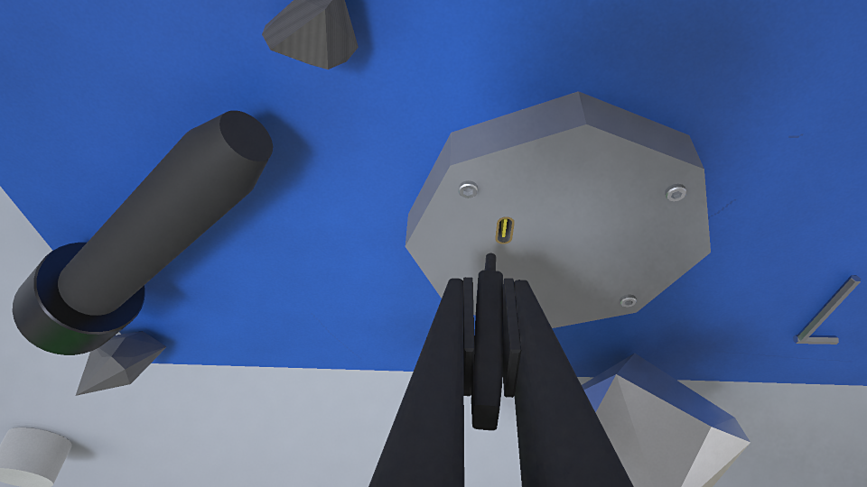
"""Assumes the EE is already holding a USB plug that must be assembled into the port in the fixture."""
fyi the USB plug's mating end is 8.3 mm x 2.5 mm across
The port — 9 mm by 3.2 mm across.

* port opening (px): (504, 230)
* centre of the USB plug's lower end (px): (490, 264)
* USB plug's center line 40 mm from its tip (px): (485, 409)
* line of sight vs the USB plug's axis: 44°
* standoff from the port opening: 9.8 mm
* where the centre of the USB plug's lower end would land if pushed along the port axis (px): (488, 235)
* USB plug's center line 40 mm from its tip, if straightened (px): (496, 421)
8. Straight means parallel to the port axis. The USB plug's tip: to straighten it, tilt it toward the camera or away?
Toward, by 7°.
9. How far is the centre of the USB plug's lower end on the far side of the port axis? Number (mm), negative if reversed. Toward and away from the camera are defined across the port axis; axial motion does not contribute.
1.4
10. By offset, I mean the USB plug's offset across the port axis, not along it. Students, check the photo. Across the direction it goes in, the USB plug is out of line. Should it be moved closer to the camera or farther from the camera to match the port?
Closer
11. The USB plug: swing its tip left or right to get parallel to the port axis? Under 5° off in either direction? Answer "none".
none
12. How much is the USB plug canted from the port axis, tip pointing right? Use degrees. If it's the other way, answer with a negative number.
3
